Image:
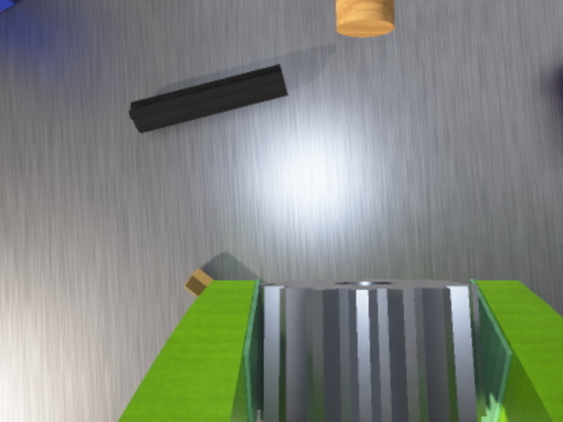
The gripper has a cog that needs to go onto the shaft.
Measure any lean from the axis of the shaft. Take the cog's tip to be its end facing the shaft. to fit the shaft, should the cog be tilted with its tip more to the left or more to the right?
right

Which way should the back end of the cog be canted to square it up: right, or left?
It should be canted left.

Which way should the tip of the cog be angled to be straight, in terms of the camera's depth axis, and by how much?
Toward the camera, 9°

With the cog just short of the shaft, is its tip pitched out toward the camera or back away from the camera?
Back away from the camera

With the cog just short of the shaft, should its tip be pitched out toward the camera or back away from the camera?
Out toward the camera
